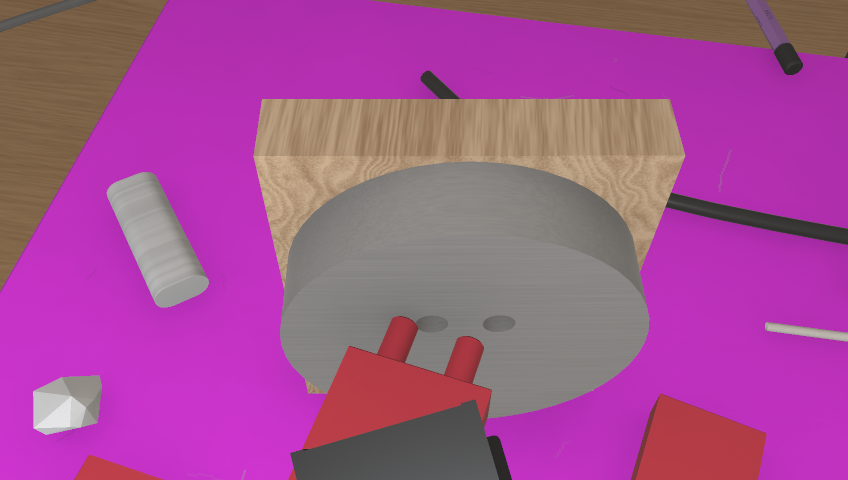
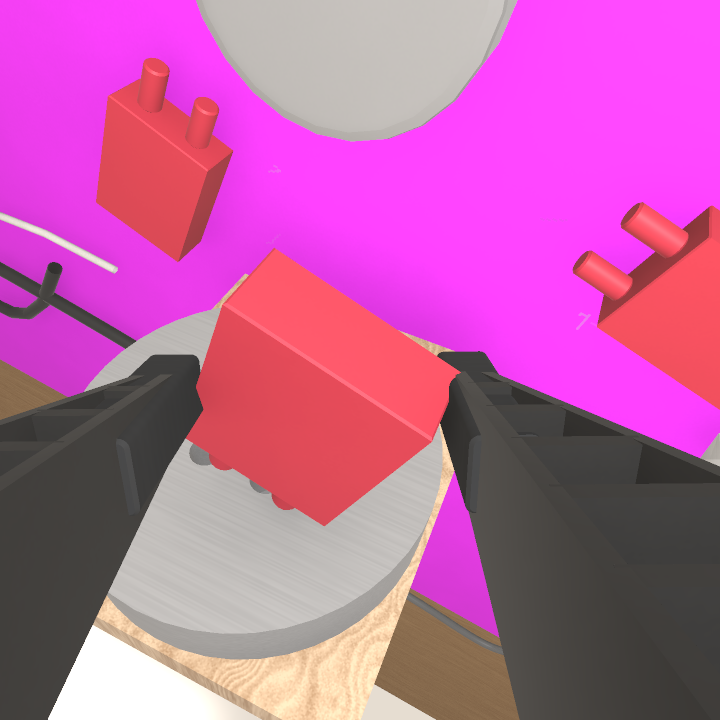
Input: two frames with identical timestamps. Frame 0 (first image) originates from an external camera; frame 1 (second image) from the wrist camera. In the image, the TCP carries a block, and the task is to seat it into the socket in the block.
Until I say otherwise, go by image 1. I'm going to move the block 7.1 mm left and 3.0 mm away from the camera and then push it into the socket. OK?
No. That move goes the wrong way. Swing the block's rear end 20° right, pivoting on its tip. Shift the block 7.1 mm right and 3.0 mm away from the camera. Then guide it straight in.

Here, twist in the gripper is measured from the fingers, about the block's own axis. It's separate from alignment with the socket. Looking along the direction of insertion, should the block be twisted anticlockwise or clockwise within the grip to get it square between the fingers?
anticlockwise

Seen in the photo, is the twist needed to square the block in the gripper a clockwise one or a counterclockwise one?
It's a counterclockwise twist.
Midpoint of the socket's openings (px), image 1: (465, 324)
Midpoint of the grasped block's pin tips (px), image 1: (438, 332)
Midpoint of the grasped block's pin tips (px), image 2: (255, 476)
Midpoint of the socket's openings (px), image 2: (236, 464)
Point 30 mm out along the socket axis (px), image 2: (223, 390)
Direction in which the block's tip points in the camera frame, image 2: [-0.38, 0.49, 0.79]
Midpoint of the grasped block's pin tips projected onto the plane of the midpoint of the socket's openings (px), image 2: (256, 484)
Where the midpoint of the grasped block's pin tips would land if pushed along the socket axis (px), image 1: (437, 318)
